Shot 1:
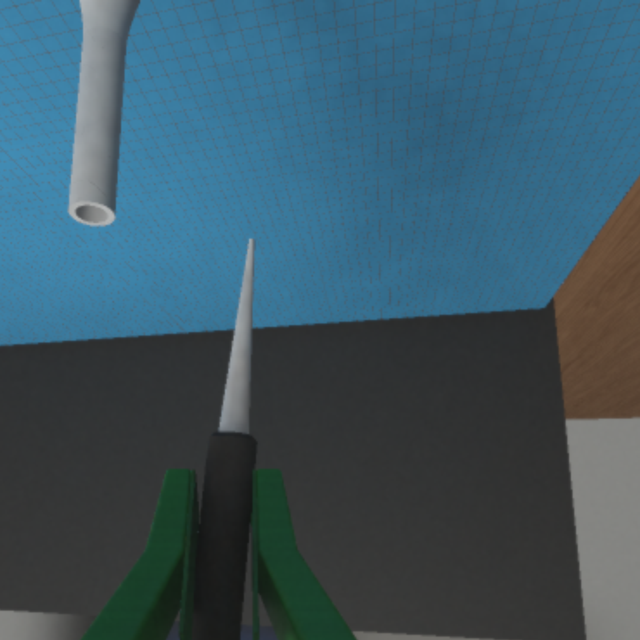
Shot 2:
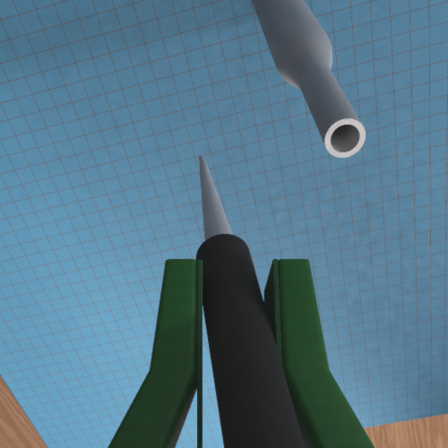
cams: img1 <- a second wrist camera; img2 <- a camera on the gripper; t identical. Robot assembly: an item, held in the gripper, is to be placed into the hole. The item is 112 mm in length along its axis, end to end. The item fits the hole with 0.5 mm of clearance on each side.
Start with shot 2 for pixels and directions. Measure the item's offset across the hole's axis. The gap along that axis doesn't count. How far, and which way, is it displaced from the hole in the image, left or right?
32.8 mm left
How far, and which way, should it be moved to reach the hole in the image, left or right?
32.8 mm right
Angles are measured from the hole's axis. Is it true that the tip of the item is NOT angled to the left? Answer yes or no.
no
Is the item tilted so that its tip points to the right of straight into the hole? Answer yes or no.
no
